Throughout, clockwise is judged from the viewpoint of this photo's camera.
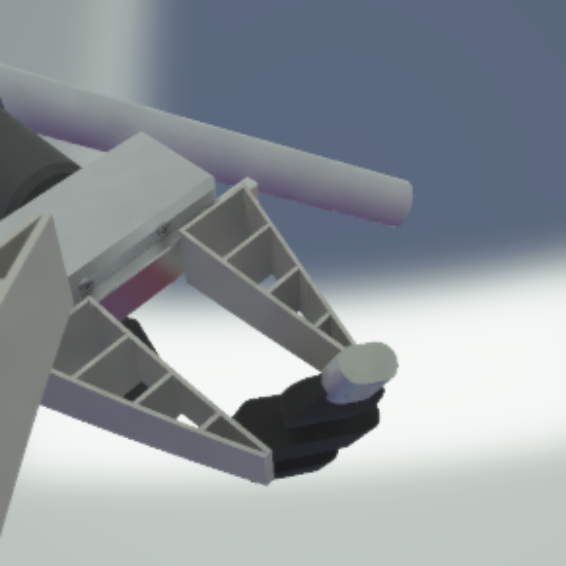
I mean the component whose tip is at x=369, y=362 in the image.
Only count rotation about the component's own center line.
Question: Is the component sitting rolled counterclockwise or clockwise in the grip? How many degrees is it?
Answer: Clockwise, 32°
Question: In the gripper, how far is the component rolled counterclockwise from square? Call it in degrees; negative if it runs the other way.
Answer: -32
